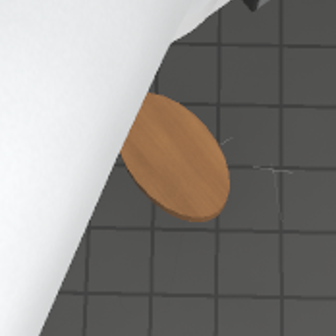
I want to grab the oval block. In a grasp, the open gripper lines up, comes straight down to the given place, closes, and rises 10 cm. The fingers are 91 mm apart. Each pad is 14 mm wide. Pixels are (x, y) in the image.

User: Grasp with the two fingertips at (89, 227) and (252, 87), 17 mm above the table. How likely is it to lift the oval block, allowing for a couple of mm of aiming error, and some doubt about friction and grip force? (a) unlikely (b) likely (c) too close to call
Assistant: c
